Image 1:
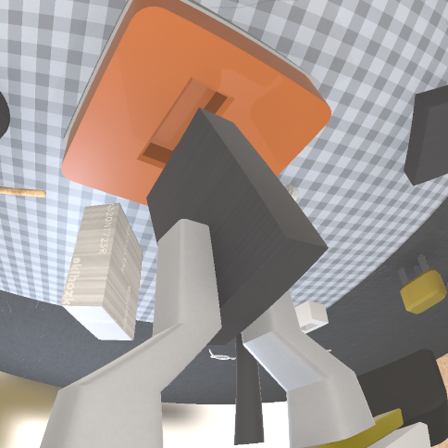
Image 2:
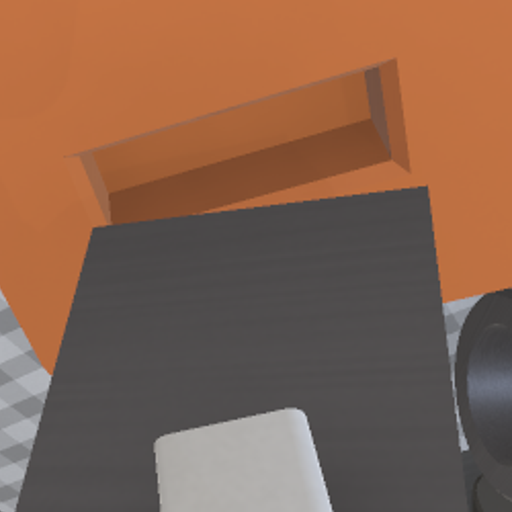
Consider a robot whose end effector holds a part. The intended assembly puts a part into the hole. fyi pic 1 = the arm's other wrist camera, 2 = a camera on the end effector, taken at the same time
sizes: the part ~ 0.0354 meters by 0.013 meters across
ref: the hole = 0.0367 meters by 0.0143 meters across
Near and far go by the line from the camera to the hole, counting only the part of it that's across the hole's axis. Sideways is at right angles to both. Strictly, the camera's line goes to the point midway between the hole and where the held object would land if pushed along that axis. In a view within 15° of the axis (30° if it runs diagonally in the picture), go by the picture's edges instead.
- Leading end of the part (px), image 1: (188, 161)
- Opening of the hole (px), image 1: (183, 130)
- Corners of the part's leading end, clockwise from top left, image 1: (198, 106), (233, 122), (179, 206), (146, 197)
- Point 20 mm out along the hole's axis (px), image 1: (189, 170)
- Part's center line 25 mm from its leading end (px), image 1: (212, 213)
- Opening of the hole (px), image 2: (237, 165)
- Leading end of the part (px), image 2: (260, 250)
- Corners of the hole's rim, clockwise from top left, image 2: (79, 163), (383, 73), (395, 167), (113, 244)
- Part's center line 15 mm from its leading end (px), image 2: (252, 352)
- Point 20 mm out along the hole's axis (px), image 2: (268, 275)
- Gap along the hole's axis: 16.0 mm
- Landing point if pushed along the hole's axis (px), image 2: (236, 165)
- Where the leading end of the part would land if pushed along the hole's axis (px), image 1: (183, 130)
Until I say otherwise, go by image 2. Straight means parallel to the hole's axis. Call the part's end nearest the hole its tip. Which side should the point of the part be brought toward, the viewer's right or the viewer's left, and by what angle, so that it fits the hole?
The viewer's left, 13.0°
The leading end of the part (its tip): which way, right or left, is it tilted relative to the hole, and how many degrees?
Right, 13.0°
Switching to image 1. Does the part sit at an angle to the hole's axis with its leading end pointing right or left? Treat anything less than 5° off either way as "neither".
Left
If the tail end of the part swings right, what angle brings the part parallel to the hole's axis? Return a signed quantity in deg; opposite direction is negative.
-9.8
